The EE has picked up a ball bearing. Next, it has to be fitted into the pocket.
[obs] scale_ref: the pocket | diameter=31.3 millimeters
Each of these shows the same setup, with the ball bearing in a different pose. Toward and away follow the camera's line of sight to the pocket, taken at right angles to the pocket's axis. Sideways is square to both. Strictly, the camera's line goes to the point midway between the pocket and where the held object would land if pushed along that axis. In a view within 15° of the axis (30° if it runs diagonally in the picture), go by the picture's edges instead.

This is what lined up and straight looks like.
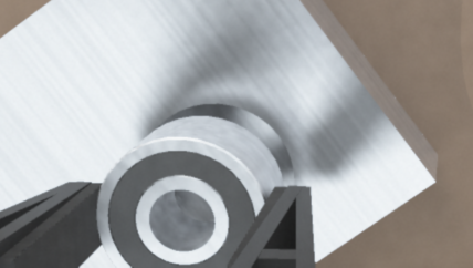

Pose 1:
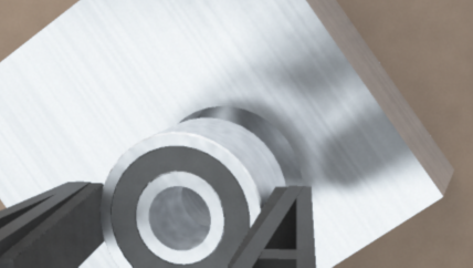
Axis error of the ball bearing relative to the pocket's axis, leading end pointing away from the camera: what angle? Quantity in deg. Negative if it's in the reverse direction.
+3

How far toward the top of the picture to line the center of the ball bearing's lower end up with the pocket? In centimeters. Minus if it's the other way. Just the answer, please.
+0.02

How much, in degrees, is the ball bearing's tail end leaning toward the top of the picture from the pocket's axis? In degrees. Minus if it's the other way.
+2

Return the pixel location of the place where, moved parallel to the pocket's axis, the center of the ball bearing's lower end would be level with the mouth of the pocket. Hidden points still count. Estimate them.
[229, 181]
